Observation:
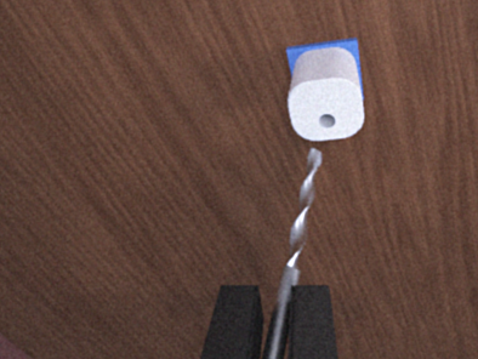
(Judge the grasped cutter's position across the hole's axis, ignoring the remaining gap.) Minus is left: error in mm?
-3.6 mm
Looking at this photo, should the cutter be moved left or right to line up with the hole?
It should be moved right.
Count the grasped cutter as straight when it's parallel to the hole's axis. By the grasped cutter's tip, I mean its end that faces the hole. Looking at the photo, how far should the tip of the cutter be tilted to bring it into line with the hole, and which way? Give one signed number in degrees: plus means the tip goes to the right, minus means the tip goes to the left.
-9°
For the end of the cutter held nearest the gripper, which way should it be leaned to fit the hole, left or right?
right
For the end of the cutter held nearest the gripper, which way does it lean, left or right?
left
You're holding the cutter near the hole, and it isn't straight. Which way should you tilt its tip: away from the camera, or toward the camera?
away
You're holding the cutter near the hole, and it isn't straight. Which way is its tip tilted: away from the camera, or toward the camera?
toward
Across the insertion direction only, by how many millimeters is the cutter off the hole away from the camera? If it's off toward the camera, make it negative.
+9.4 mm
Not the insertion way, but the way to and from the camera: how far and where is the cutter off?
9.4 mm too far from the camera
